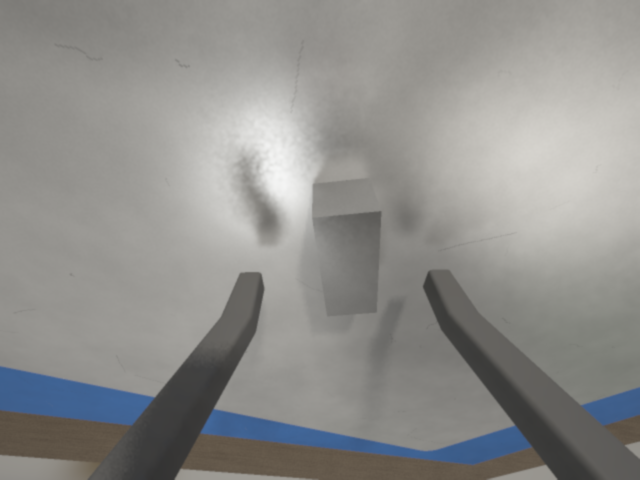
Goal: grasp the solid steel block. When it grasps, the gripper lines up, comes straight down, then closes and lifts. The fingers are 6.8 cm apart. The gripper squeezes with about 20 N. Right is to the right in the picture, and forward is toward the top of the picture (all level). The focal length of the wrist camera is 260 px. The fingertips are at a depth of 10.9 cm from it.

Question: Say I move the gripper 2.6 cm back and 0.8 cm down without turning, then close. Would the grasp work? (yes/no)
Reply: no

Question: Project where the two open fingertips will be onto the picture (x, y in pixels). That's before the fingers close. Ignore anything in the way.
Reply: [272, 303] and [407, 301]

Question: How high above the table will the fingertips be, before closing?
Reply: 1.3 cm
